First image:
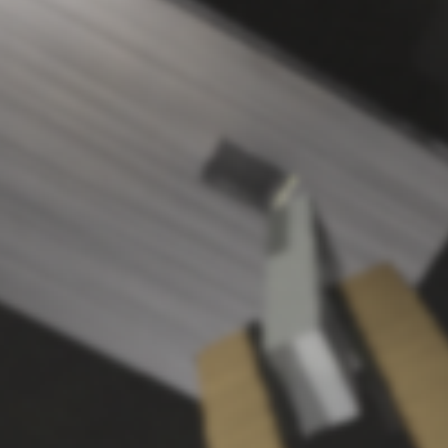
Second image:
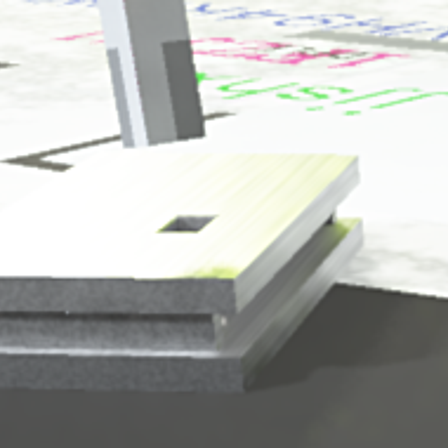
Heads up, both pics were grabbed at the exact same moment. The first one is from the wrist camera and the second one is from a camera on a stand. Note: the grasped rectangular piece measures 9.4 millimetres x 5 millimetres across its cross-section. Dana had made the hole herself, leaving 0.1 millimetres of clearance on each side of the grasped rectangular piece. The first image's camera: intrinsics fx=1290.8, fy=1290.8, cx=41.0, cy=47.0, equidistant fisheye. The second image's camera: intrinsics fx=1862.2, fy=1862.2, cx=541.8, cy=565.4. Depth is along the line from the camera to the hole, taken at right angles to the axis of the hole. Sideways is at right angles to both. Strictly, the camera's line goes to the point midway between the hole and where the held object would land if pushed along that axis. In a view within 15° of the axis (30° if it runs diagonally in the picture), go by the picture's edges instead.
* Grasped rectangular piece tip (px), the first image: (304, 237)
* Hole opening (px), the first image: (246, 177)
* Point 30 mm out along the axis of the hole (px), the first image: (294, 288)
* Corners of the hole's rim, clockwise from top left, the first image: (223, 139), (293, 177), (269, 215), (199, 177)
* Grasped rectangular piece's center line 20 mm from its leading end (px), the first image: (309, 327)
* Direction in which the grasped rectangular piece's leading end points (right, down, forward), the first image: [0.16, -0.29, 0.94]
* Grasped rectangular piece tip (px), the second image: (165, 143)
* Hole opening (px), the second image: (187, 224)
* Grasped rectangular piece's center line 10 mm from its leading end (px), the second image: (151, 61)
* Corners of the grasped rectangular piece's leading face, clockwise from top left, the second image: (122, 149), (182, 140), (207, 137), (148, 147)
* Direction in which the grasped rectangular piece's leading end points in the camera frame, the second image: [0.12, 0.95, 0.28]
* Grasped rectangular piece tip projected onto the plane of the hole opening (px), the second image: (174, 234)
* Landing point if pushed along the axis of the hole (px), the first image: (285, 199)
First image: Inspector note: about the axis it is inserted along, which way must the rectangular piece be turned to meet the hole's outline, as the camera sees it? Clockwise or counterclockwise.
counterclockwise
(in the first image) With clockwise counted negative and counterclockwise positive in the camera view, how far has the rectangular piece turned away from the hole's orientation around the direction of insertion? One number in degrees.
-33.3°
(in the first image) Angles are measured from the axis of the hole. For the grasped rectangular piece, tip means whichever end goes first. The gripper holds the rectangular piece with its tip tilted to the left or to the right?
The tip is tilted to the right.
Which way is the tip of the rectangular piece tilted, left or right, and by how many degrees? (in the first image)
Right, 9.3 degrees
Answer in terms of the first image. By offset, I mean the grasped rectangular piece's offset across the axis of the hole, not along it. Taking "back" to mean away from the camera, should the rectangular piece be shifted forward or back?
forward
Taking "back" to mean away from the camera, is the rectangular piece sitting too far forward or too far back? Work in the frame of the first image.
too far back
